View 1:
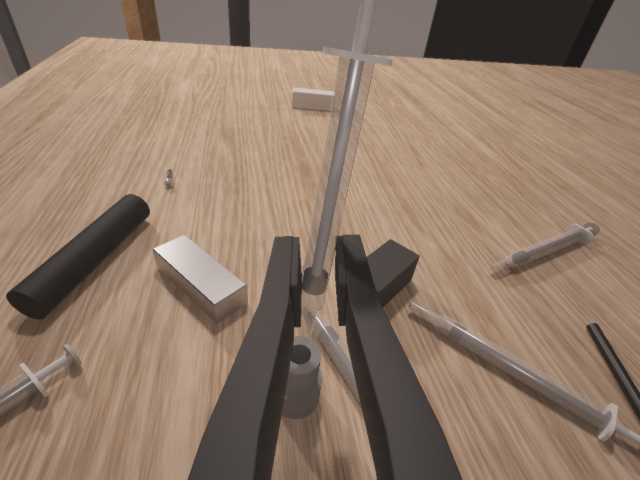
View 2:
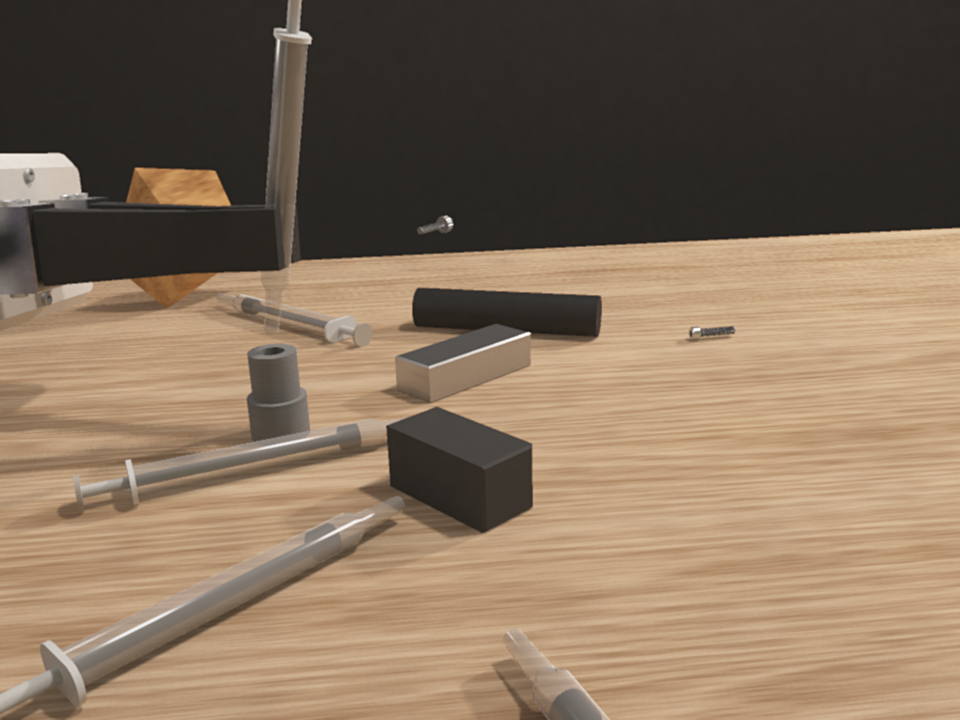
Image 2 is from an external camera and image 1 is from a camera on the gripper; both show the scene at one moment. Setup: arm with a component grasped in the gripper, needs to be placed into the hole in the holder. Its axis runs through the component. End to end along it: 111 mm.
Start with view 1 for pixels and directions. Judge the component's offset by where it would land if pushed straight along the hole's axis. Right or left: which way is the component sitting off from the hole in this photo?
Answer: right

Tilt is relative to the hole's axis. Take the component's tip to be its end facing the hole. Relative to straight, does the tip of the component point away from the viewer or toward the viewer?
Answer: toward

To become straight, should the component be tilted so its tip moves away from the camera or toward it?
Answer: It should be tilted so its tip moves away from the camera.

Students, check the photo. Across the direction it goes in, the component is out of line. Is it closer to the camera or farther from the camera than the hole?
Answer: Farther

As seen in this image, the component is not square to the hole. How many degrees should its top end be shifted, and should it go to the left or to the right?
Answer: 4 degrees, to the left

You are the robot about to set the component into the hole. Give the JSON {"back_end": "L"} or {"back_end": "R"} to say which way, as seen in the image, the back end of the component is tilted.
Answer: {"back_end": "R"}
